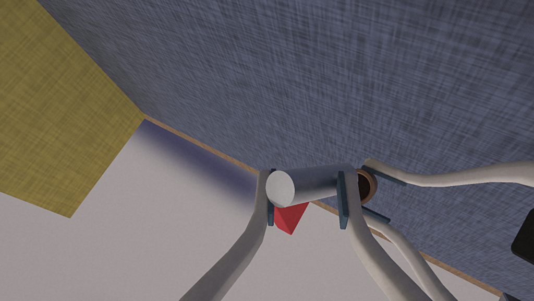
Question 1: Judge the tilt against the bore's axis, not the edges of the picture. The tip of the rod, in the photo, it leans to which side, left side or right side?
right
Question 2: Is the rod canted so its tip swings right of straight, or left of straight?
Right
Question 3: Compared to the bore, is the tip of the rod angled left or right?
Right.
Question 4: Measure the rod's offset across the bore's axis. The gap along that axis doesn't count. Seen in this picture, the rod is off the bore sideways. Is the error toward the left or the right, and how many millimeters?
Toward the left, 2.8 mm
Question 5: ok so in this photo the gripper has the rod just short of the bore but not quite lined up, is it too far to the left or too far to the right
too far to the left
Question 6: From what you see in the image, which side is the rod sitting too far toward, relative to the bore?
The left
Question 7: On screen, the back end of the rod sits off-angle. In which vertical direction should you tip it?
Up
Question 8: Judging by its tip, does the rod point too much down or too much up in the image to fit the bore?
up
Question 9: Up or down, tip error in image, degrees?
Up 4°
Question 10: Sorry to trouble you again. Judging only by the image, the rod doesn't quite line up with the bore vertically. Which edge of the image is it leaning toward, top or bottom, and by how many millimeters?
Top, 4.2 mm
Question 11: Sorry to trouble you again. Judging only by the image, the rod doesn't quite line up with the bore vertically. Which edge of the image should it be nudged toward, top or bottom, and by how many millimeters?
Bottom, 4.2 mm
